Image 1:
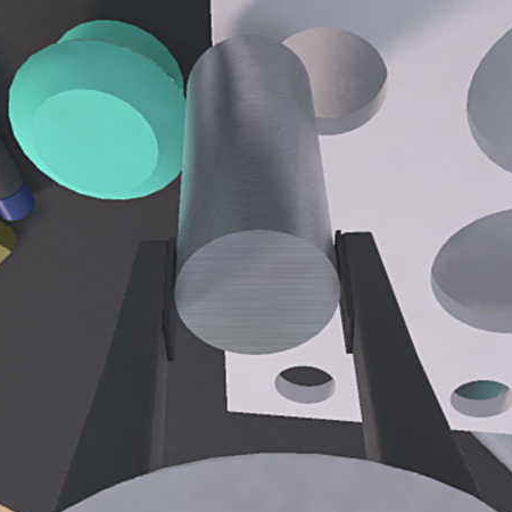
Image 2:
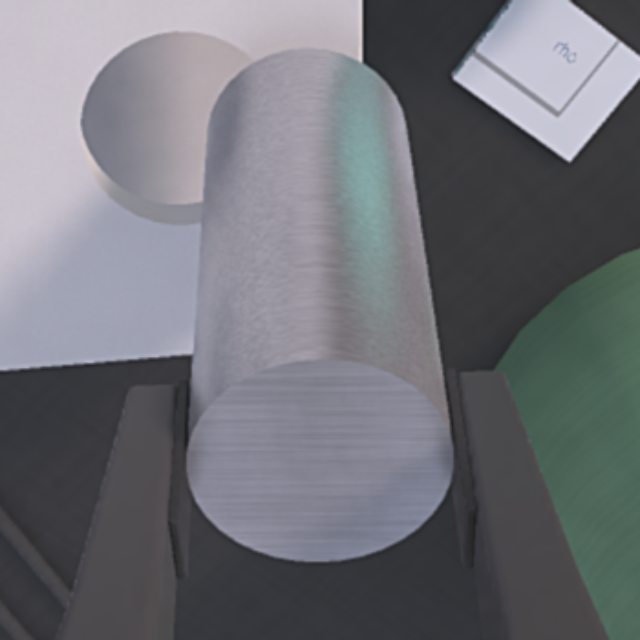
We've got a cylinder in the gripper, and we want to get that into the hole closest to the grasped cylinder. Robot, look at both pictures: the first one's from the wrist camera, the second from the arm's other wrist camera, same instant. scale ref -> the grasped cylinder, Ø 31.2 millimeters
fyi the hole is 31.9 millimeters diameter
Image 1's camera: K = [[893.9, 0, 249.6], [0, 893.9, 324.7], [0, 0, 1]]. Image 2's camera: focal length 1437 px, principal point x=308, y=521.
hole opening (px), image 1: x=325, y=84
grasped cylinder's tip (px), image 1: x=249, y=94
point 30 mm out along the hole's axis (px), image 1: x=318, y=157
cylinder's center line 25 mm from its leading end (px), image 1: x=251, y=147
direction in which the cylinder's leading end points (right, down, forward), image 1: [-0.02, -0.68, 0.73]
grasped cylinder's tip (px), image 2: x=306, y=143
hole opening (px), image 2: x=182, y=132
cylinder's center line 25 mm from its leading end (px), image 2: x=310, y=229
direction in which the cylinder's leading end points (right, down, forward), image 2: [-0.02, -0.68, 0.73]
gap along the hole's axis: 7 mm
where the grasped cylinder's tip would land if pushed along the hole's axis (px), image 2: x=300, y=126
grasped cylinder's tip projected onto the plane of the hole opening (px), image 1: x=251, y=78
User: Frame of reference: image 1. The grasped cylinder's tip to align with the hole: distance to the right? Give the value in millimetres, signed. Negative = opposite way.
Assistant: 19
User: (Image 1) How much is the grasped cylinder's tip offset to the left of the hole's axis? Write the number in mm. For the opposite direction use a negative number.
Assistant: 19
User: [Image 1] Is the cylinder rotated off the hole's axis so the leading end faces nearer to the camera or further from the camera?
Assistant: further
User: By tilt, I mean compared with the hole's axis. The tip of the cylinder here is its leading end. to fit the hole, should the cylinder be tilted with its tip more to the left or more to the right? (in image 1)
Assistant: right
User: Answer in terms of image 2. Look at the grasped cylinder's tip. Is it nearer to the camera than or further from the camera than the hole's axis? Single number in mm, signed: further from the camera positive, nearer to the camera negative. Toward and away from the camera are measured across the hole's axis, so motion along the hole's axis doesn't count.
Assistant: 5
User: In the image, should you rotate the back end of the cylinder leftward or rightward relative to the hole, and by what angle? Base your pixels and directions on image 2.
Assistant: Rightward, 8.3°
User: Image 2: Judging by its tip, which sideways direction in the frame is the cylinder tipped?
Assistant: Right
